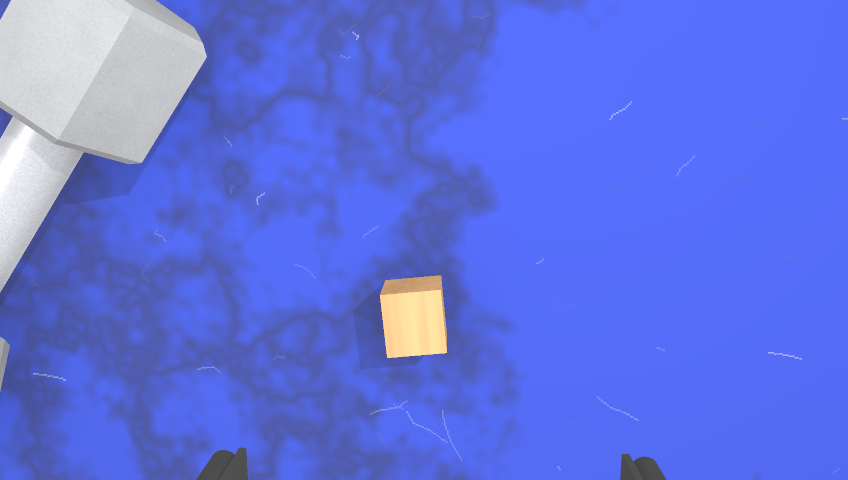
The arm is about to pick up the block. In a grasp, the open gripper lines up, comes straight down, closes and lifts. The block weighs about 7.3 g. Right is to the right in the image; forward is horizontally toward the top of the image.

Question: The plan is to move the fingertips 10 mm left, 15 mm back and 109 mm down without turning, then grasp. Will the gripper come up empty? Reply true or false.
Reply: true
